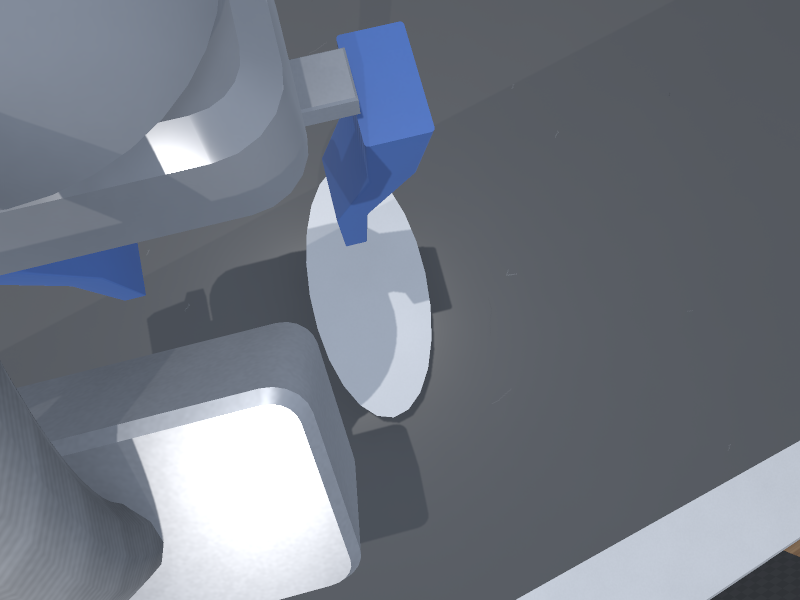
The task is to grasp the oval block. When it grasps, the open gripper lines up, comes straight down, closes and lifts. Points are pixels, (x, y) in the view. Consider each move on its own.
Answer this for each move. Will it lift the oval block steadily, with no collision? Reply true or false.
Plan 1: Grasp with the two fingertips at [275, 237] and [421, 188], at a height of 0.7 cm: true
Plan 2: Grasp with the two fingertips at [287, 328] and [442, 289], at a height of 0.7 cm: true
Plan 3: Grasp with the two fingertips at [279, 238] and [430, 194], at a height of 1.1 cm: true
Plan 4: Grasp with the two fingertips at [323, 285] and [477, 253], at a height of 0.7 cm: false
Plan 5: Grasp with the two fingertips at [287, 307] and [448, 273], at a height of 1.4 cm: true
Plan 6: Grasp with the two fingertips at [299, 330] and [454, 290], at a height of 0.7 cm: true
